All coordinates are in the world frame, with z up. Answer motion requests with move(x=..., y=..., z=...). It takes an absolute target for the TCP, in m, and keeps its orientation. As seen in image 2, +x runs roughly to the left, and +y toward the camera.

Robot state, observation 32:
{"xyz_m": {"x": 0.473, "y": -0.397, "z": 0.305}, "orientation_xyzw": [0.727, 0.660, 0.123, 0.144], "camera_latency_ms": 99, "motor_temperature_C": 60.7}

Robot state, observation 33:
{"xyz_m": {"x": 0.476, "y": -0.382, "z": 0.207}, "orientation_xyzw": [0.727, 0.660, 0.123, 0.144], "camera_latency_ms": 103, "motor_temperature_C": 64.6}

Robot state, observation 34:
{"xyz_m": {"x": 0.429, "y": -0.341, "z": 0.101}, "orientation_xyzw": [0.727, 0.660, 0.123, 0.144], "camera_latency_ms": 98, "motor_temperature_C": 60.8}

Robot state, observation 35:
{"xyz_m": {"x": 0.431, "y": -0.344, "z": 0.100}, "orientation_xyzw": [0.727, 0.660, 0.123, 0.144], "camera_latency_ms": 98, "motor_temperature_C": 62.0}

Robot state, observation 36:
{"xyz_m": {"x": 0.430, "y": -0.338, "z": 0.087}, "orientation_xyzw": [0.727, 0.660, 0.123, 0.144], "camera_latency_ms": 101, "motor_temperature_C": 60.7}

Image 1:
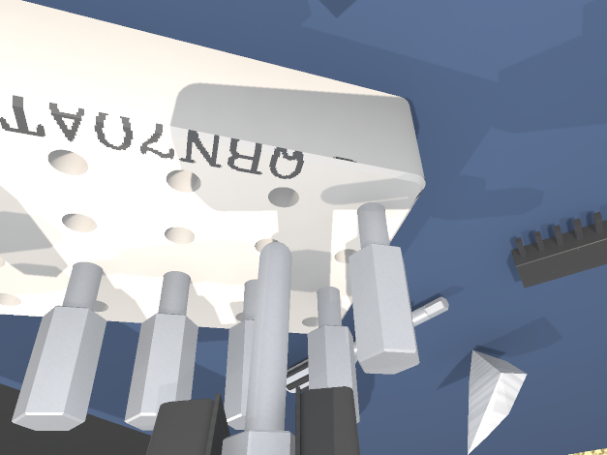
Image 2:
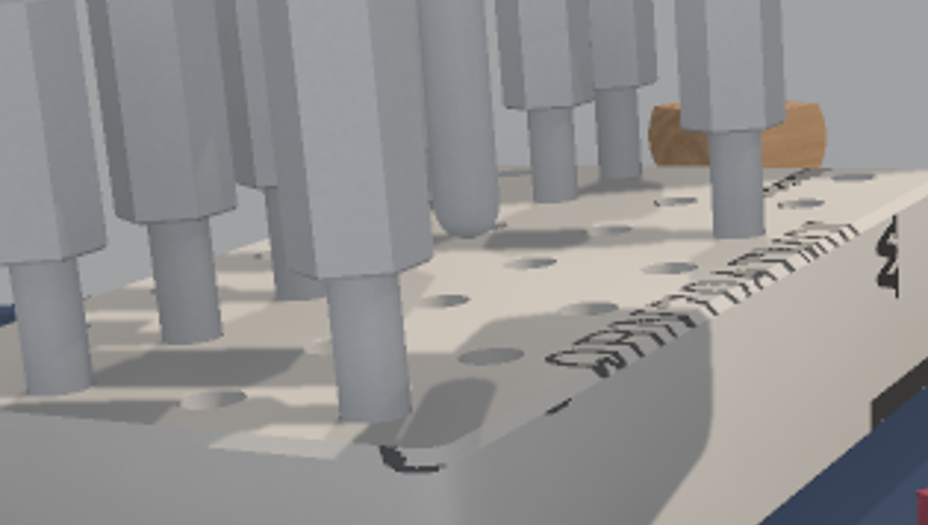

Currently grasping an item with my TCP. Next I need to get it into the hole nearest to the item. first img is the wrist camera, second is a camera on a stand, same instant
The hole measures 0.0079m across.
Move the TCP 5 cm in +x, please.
move(x=0.480, y=-0.338, z=0.087)
